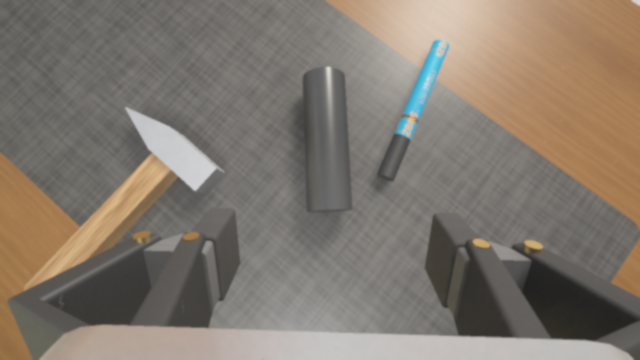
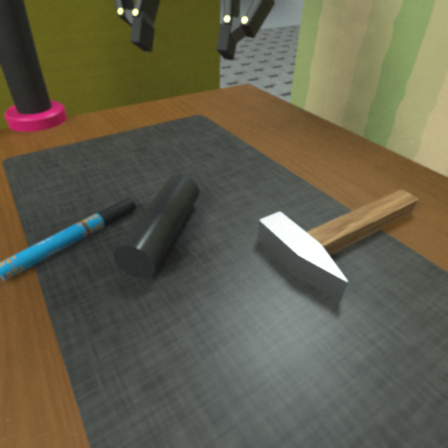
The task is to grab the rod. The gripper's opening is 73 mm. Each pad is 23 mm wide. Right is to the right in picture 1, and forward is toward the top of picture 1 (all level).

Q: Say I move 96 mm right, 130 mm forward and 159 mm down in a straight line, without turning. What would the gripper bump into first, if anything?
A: The table
